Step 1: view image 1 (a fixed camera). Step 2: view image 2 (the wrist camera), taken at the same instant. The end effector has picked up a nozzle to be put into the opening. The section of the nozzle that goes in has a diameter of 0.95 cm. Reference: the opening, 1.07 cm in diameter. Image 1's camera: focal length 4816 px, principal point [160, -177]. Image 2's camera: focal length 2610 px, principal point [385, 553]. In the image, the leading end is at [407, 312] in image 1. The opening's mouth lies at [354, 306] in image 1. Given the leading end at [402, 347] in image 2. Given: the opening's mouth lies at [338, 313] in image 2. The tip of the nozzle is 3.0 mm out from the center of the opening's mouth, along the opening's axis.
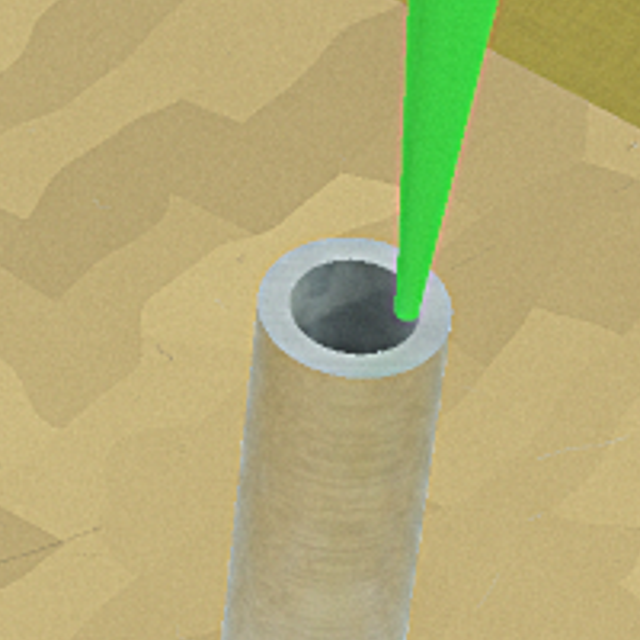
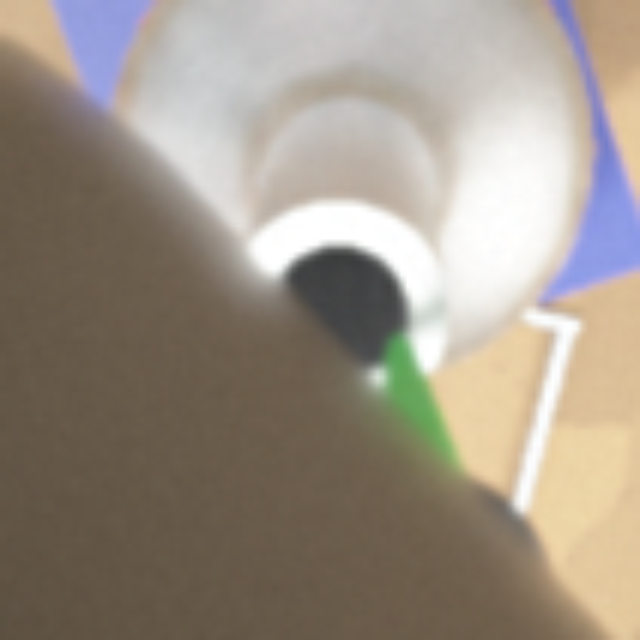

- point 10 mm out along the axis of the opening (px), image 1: [365, 218]
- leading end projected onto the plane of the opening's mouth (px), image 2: [402, 338]
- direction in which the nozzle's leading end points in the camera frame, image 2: [-0.01, -0.32, 0.95]
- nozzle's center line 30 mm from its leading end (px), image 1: [446, 39]
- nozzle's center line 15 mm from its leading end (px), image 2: [405, 402]
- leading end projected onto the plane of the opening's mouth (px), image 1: [403, 337]
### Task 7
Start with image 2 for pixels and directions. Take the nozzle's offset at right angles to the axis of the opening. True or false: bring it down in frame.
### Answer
False
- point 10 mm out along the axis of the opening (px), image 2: [335, 344]
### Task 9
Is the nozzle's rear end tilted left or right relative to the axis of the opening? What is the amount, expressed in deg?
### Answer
0 degrees
